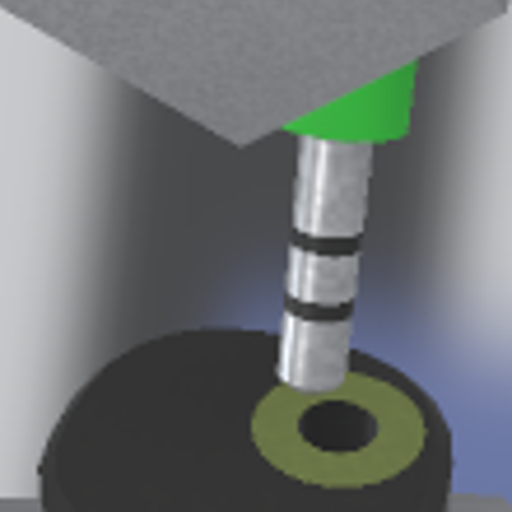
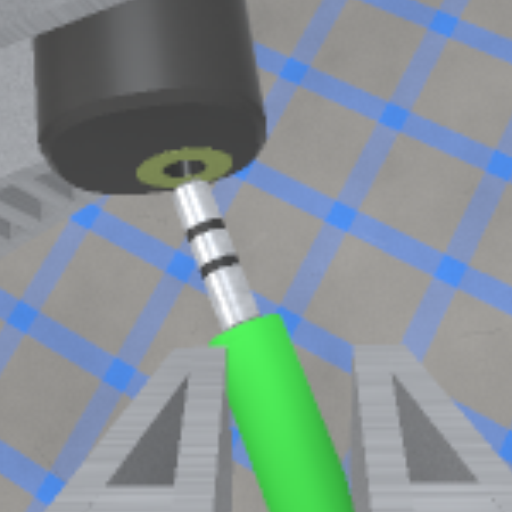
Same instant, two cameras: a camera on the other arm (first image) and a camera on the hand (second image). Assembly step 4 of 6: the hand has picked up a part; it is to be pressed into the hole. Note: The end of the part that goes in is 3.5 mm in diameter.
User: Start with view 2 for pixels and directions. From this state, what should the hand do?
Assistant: Tilt the part's back end 13 deg left, pivoting on its tip. Move the part 1.6 mm farther from the camera. Then guide it straight in.

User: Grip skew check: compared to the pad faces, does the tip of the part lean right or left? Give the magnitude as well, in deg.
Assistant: 22 deg left
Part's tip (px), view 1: (310, 383)
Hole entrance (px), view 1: (338, 426)
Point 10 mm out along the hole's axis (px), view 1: (343, 266)
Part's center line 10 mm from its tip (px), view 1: (330, 201)
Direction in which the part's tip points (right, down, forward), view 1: [-0.08, 0.95, 0.30]
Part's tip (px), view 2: (188, 185)
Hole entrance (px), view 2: (184, 168)
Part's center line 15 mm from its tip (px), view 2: (248, 341)
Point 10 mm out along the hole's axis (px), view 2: (197, 272)
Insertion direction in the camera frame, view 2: [-0.15, -0.89, 0.43]
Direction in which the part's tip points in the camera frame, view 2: [-0.38, -0.85, 0.38]
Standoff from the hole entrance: 2.3 mm
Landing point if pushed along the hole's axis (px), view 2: (185, 161)
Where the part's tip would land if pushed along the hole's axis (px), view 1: (309, 418)

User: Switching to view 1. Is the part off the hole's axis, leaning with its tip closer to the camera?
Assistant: Yes

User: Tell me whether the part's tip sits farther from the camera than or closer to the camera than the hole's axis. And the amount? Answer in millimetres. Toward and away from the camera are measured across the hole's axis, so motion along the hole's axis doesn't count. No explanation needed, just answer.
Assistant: 0.5 mm farther
